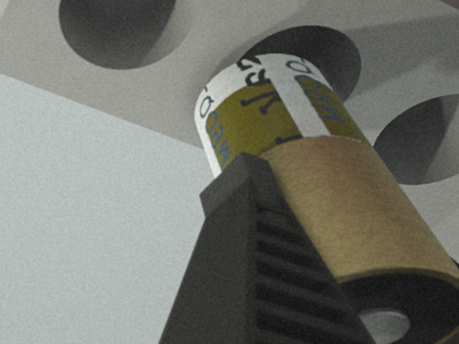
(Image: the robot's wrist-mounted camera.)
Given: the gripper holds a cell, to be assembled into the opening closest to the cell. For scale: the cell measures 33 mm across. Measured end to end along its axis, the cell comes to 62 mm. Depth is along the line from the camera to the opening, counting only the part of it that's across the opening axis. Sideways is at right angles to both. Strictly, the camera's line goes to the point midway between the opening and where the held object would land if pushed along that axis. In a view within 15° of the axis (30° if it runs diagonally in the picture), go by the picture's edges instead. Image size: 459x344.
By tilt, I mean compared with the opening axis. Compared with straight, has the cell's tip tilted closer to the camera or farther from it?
Closer to the camera.

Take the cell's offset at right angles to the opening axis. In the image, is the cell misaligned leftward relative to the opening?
Yes
